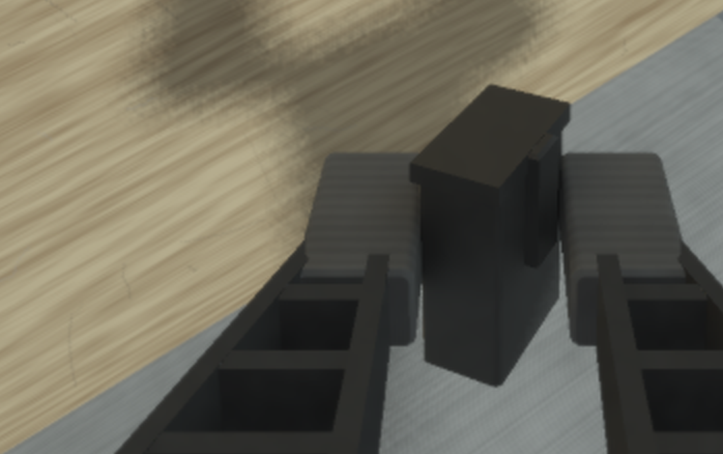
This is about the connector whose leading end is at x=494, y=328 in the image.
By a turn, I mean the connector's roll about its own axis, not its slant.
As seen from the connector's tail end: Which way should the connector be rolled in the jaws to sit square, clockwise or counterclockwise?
Counterclockwise
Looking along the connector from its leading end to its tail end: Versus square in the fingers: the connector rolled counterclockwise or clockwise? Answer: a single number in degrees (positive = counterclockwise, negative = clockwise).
+26
